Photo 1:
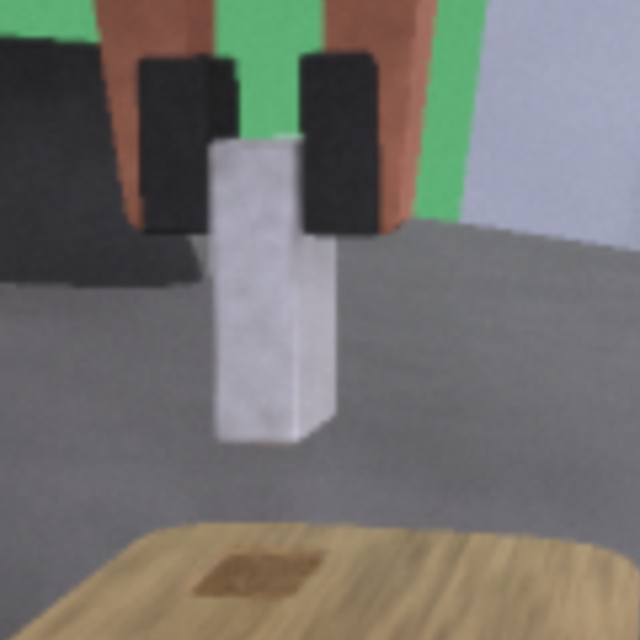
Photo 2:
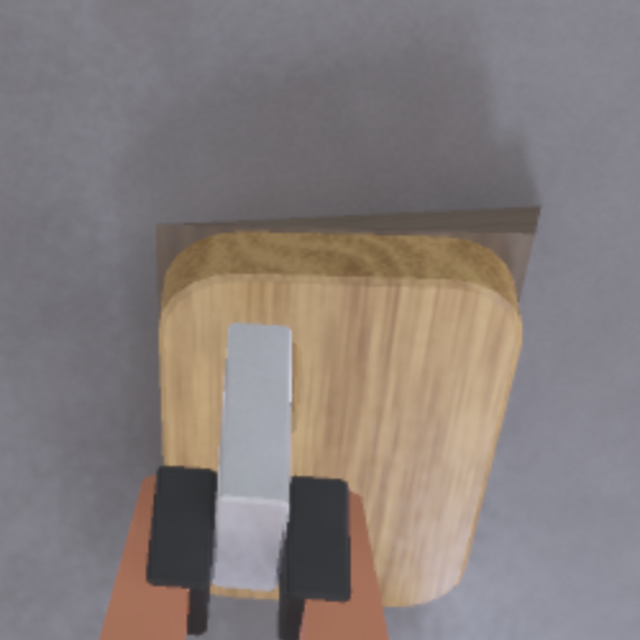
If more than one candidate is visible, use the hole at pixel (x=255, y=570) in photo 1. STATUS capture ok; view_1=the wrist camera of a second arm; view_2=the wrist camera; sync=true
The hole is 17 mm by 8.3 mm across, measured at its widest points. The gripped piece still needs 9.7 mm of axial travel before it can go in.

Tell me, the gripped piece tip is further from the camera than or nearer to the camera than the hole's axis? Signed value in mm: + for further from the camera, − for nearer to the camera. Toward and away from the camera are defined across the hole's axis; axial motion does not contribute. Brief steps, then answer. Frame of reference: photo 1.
Photo 1: tip at [278, 428], hole at [255, 570]
Photo 2: tip at [255, 370], hole at [262, 389]
Let g be the gap along the axis, d the offset away from photo 1's camera, and s the offset to the right in photo 1
s ≈ 1.9 mm
In photo 1 it looks 12.5 mm out along the axis: 0.97 g + 0.24 d = 12.5
In photo 2 it looks -2.2 mm out along the axis: 0.72 g - 0.68 d - 0.14 s = -2.2
Solving: g = 9.7 mm, d = 13.1 mm
Final answer: +13.1
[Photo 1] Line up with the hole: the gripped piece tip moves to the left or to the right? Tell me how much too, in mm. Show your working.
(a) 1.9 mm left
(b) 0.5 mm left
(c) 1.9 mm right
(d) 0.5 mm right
Tip at [278, 428], hole at [255, 570]
Gap along the axis ≈ 9.7 mm
Pushed straight in, it lands at [278, 535]
Its miss has a component of 22.5 px to the right
Scale that way ≈ 11.74 px/mm
Offset = 22.5 / 11.74 = 1.9 mm
Final answer: a
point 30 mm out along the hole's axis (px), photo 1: [253, 202]
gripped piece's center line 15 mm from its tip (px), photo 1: [275, 258]
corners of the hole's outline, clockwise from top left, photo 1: [179, 592], [230, 545], [324, 549], [284, 598]
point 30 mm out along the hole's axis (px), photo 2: [256, 579]
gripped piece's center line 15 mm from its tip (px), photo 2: [251, 469]
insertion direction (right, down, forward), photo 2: [0.11, -0.70, 0.70]
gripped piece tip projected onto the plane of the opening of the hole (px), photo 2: [257, 314]
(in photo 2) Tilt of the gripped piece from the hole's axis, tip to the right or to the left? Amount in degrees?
0°
